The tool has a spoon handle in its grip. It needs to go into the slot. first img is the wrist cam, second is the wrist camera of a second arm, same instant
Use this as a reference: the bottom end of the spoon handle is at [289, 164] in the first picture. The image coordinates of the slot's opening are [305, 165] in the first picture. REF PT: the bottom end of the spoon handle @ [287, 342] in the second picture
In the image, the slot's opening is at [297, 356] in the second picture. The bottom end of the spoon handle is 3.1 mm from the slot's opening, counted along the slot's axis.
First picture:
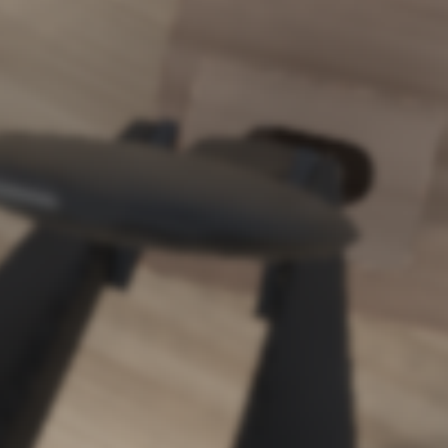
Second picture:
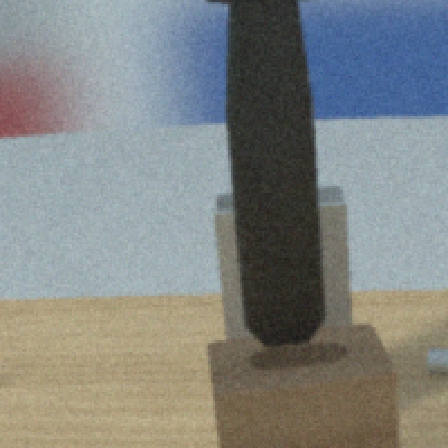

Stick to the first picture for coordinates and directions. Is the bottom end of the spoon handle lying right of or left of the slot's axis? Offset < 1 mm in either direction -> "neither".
left
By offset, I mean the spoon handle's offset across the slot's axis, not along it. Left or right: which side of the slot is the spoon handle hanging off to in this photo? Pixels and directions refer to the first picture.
left
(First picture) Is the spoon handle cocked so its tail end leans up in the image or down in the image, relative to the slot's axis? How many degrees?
0°
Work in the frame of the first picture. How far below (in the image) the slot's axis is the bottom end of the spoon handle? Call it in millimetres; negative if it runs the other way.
-0.2
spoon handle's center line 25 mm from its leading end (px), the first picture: [270, 169]
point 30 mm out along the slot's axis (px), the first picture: [284, 171]
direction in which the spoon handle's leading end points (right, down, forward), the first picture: [-0.12, 0.03, 0.99]
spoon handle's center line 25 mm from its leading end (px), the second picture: [276, 206]
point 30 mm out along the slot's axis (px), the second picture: [286, 194]
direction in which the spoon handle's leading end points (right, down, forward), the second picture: [0.03, 0.91, 0.42]
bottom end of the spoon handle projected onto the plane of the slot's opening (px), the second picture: [288, 357]
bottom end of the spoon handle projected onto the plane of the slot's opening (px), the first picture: [291, 164]
